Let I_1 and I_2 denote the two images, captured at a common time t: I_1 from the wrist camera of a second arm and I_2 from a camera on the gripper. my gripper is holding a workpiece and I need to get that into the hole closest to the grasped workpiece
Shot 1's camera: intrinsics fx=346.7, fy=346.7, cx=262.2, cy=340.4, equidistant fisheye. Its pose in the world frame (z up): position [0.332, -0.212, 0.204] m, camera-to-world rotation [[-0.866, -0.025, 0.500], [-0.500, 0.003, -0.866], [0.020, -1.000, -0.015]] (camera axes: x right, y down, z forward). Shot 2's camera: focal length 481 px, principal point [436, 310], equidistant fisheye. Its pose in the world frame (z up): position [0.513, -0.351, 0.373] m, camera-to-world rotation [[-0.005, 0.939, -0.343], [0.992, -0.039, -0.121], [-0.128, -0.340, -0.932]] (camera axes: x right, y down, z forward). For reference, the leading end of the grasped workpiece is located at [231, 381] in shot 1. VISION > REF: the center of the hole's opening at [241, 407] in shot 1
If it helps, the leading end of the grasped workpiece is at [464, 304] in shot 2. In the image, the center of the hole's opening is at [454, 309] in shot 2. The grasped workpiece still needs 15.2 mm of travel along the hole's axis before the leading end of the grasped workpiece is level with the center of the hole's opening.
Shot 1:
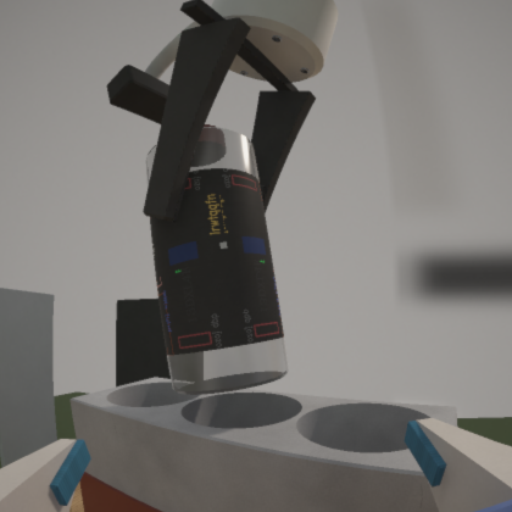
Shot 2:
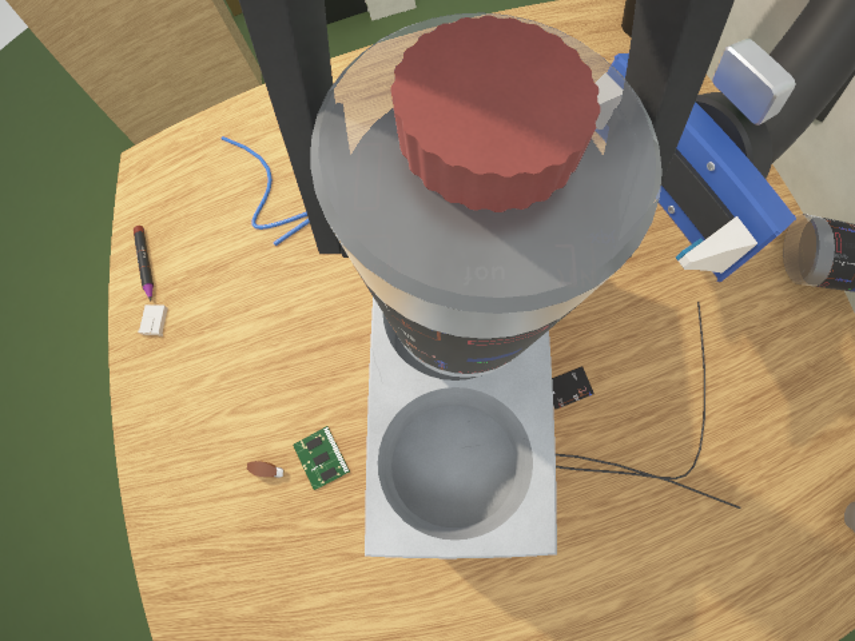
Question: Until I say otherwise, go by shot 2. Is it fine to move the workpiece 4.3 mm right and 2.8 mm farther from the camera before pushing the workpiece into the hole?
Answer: Not yet. That move goes the wrong way. Swing the workpiece's tail end 8° farther from the camera, pivoting on its leading end. Move the workpiece 4.3 mm left and 2.8 mm farther from the camera. Then push it straight in.
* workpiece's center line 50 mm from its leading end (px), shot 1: [217, 290]
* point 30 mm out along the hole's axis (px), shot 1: [239, 354]
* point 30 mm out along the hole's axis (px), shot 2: [455, 283]
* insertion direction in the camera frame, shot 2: [0.02, 0.34, 0.94]
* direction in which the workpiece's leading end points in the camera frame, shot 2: [0.02, 0.21, 0.98]
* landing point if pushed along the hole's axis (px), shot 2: [463, 315]
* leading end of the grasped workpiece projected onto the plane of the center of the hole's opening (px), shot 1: [232, 408]
